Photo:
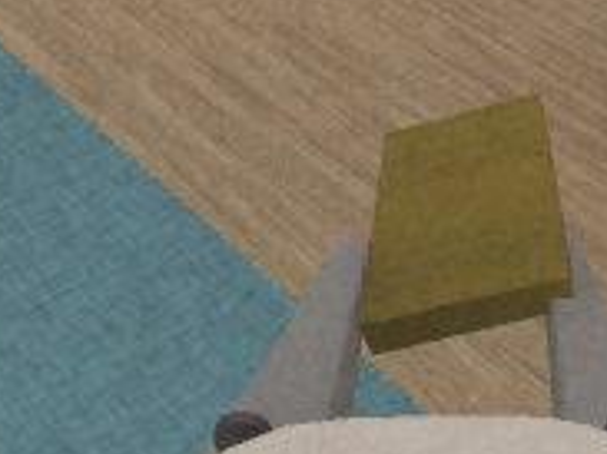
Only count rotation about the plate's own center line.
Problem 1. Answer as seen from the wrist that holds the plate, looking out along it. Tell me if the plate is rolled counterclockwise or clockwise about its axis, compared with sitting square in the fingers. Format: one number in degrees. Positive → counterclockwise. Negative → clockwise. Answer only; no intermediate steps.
+15
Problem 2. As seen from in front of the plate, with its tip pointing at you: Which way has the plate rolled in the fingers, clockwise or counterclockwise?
Clockwise
